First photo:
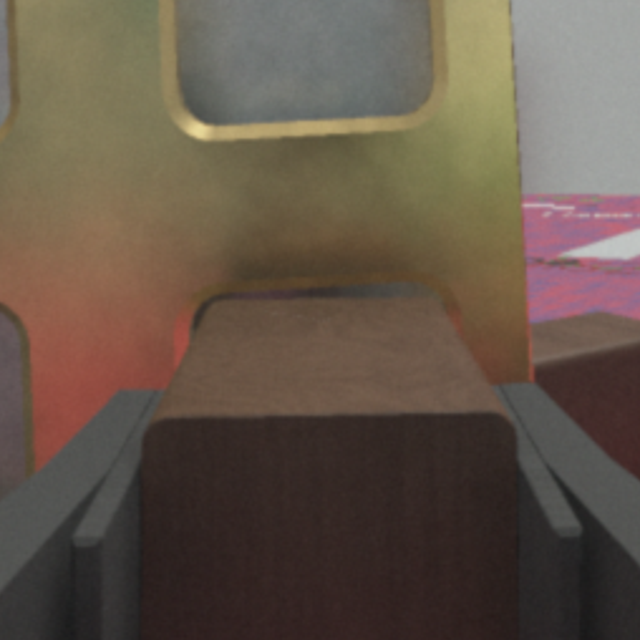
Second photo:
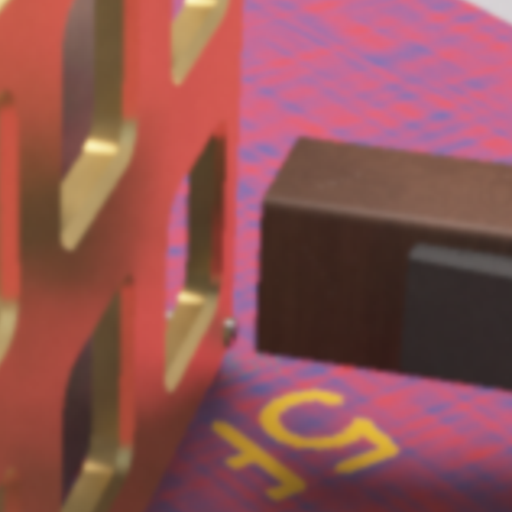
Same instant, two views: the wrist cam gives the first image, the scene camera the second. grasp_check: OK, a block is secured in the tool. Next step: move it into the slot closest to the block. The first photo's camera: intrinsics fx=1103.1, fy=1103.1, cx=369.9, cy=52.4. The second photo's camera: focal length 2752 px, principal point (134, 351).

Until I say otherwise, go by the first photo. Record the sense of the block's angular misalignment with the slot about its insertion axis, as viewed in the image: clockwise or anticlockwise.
clockwise
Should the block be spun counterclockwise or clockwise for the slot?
Counterclockwise
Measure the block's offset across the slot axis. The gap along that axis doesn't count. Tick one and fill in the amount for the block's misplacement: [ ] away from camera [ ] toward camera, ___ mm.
Toward camera, 5 mm
